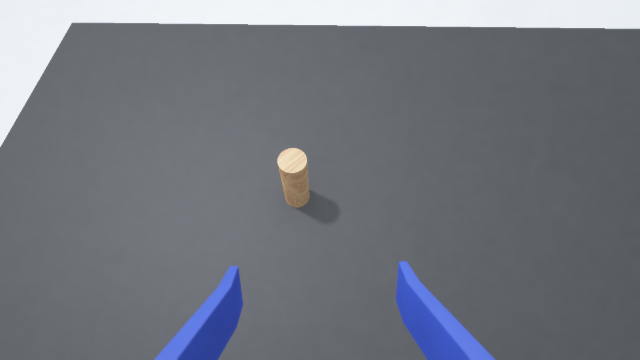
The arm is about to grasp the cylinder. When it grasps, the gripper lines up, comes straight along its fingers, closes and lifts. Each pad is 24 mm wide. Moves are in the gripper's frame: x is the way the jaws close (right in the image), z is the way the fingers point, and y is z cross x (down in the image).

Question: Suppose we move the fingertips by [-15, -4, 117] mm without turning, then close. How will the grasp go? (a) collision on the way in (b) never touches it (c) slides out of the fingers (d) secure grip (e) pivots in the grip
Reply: c
